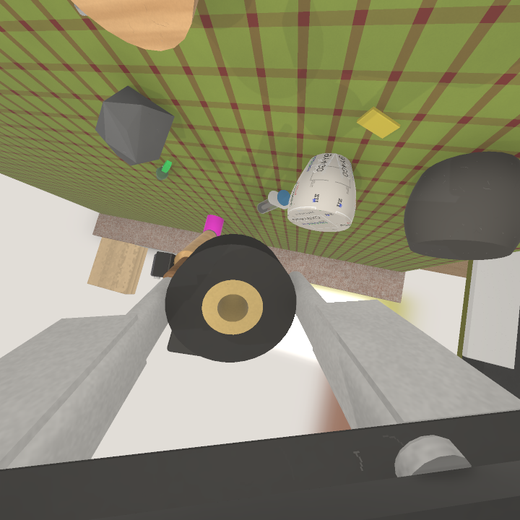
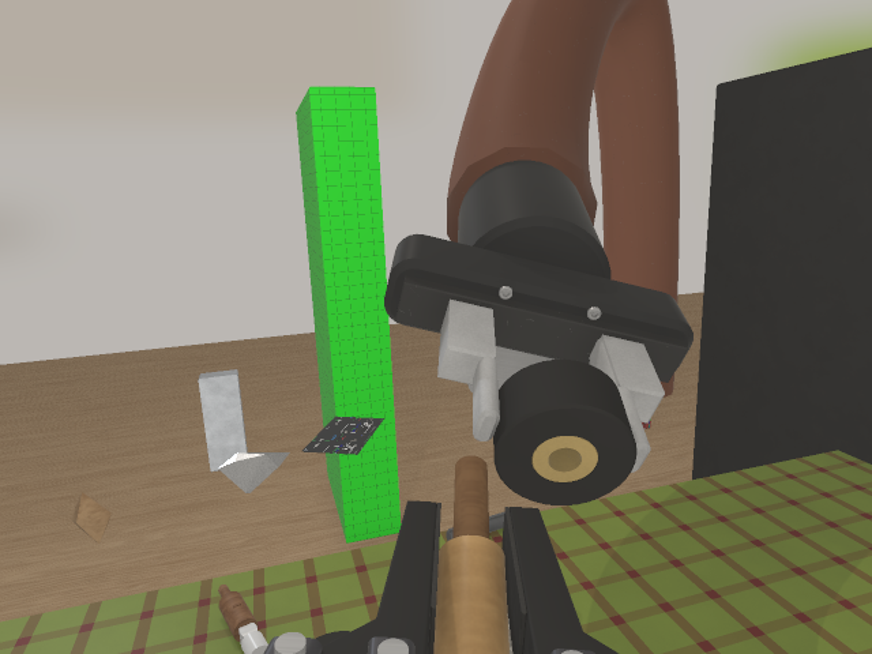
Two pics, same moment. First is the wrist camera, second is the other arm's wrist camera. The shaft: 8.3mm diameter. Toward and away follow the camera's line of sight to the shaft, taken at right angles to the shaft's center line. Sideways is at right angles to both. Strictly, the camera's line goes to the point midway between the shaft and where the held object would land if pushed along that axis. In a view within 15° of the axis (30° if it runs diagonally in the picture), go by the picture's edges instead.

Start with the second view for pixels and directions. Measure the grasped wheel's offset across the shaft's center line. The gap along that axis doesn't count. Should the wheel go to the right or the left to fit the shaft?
It should go to the left.

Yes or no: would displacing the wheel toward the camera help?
Yes
